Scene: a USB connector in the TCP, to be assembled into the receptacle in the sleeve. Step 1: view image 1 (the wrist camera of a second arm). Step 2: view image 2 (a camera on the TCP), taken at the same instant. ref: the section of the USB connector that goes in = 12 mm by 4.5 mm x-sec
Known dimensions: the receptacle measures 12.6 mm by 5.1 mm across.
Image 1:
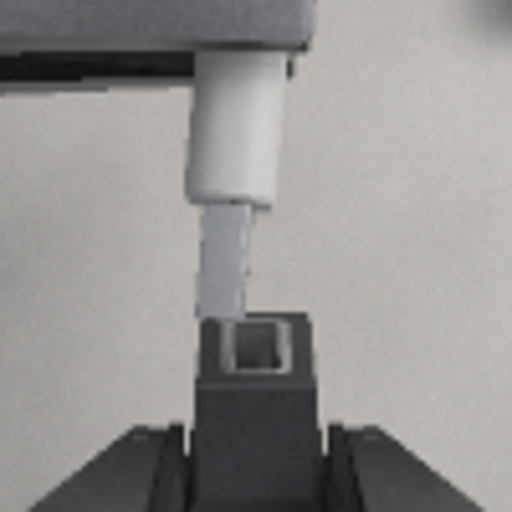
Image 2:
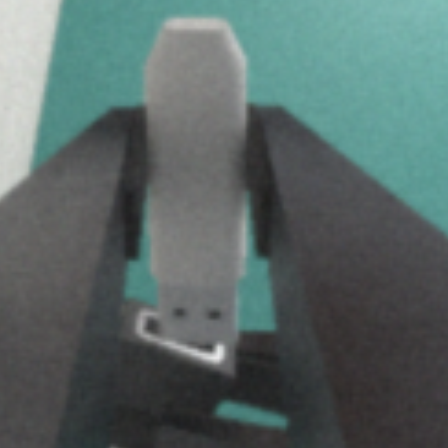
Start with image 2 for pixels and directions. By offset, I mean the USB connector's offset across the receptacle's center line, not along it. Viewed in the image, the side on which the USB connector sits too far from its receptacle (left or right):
Right
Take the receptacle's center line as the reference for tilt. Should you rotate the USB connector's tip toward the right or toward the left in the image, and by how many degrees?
Toward the left, 21.9°
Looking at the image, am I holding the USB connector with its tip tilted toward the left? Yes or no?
No
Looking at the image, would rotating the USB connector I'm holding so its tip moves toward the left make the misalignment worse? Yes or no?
No
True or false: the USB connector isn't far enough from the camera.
True
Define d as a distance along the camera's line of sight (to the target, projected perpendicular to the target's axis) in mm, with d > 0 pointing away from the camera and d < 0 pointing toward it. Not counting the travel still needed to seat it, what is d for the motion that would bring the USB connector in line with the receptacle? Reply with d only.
3.2
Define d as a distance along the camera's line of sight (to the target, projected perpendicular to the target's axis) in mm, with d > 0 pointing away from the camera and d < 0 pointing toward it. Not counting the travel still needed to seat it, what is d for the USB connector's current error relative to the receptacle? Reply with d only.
-3.2
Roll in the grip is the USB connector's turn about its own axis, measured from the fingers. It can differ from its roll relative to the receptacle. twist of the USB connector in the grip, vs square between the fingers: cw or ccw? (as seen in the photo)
cw
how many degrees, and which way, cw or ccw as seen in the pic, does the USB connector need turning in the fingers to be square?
6.1° ccw
